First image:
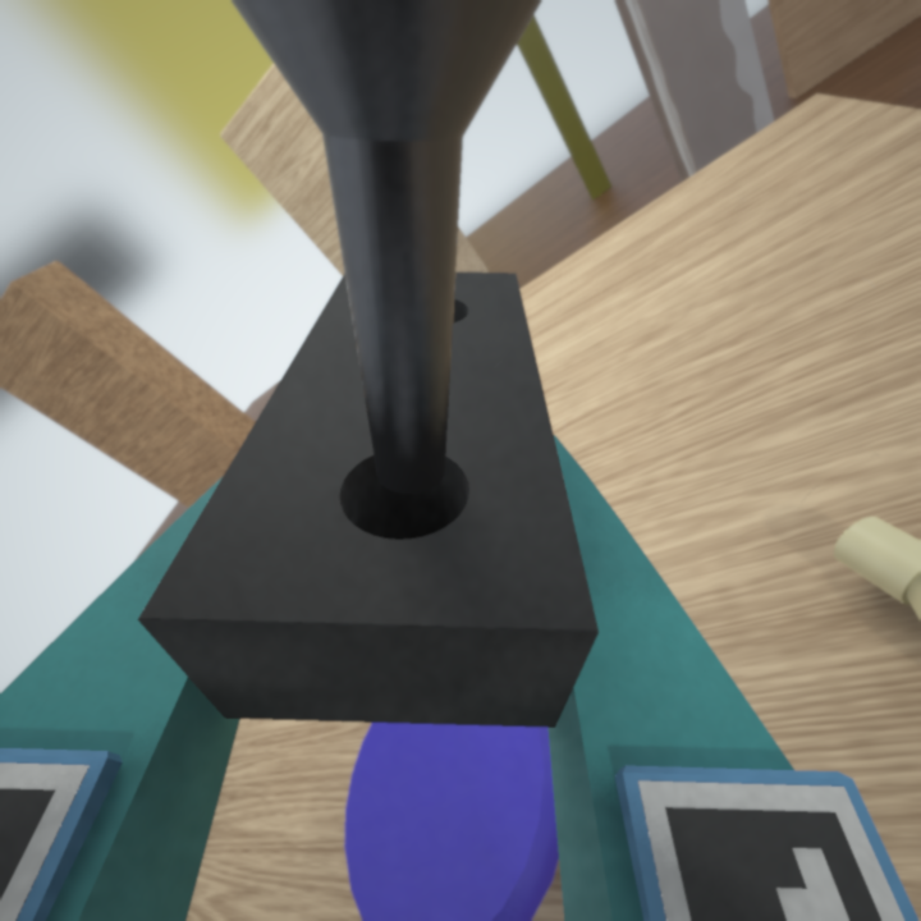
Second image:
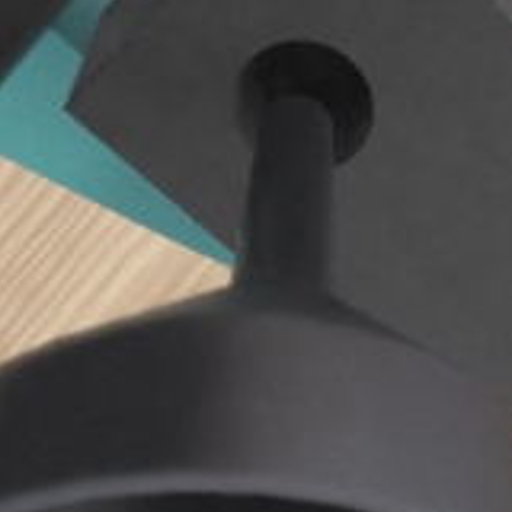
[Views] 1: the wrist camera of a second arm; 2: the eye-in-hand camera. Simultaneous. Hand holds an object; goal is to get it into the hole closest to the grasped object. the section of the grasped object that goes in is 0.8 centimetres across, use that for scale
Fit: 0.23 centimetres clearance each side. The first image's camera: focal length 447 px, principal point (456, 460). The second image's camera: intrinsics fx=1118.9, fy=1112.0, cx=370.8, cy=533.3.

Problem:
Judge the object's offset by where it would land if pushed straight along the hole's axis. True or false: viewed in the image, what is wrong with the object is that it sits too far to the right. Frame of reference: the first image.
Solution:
True
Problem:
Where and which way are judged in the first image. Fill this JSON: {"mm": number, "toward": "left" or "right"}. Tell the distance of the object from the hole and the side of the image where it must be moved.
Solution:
{"mm": 1, "toward": "left"}
